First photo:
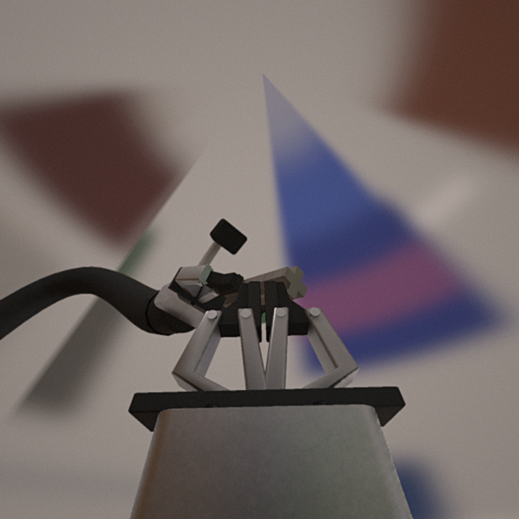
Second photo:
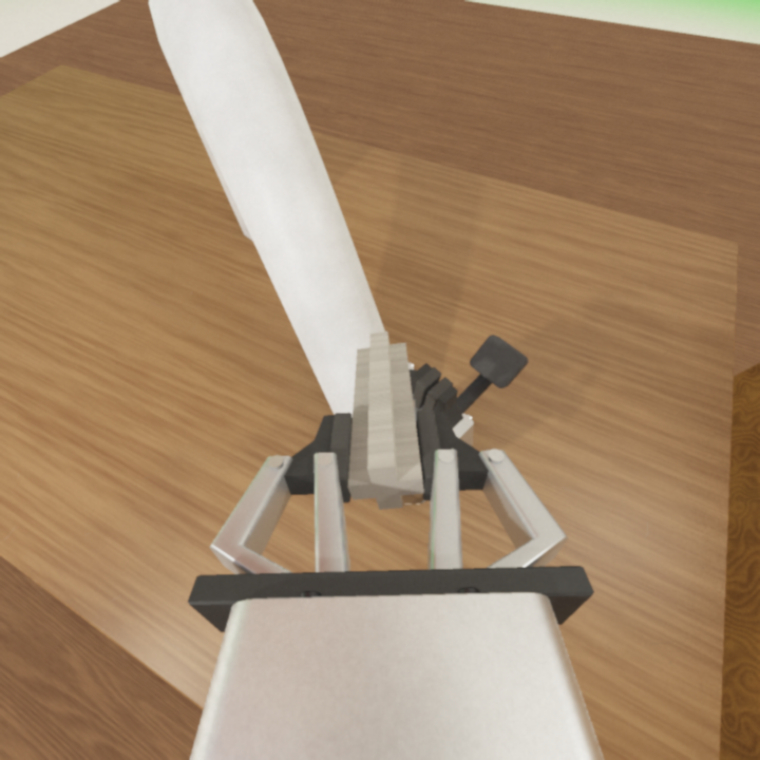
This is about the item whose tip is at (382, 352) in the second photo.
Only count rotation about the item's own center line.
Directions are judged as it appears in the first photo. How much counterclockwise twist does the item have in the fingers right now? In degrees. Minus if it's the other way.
-7

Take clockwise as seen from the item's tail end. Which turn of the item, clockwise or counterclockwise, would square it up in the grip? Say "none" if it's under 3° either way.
clockwise

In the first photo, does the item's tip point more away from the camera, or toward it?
toward

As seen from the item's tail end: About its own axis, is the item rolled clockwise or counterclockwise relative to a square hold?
counterclockwise

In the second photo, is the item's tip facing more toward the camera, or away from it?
away

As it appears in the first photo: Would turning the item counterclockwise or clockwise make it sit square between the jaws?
counterclockwise
